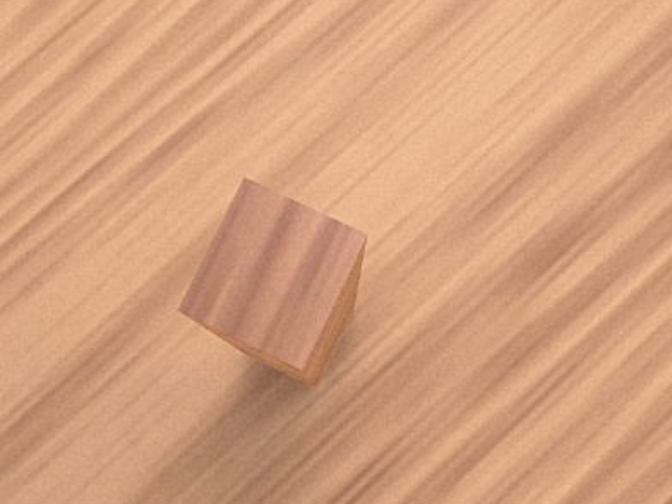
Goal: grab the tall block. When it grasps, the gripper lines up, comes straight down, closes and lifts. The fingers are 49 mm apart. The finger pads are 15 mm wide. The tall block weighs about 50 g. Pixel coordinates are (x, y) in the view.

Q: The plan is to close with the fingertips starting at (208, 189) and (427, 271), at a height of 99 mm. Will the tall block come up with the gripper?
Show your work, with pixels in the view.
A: Way in: clear.
The fingers overlap it by 25 mm from their tips.
Width at the pads: 25 mm
Once gripped, the pads press on it head-on.
Weight: about 50 g
Center of mass: (290, 310), 12 mm horizontally from the middle of where it's gripped
The pads can hold that.
Answer: Yes.
